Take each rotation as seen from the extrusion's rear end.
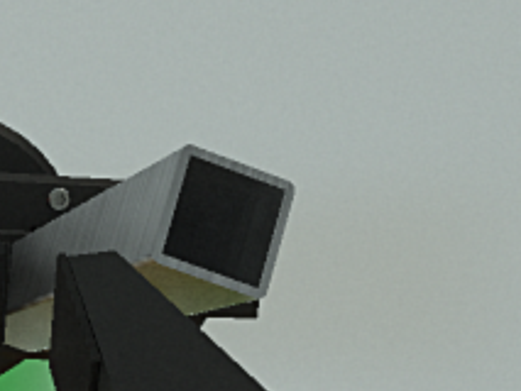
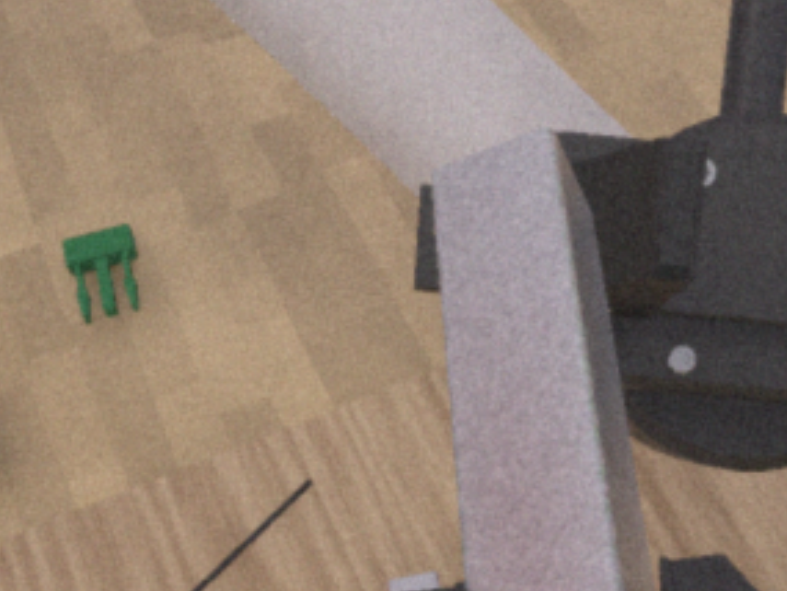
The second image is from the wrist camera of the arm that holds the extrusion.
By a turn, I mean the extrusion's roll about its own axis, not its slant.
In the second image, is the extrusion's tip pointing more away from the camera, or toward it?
away

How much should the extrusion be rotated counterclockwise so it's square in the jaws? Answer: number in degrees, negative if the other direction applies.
-17

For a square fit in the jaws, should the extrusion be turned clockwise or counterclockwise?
clockwise
